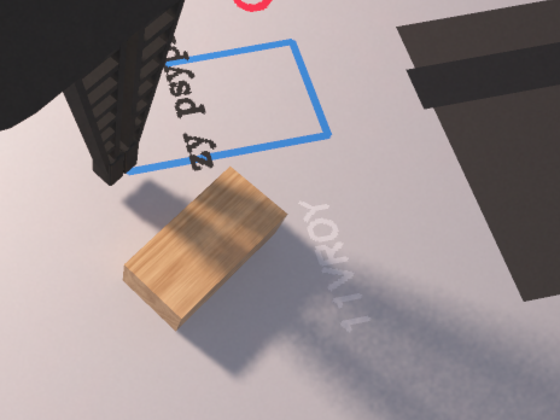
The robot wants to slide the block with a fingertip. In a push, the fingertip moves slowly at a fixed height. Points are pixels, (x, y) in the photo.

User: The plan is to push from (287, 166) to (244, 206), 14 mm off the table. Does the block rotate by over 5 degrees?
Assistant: No
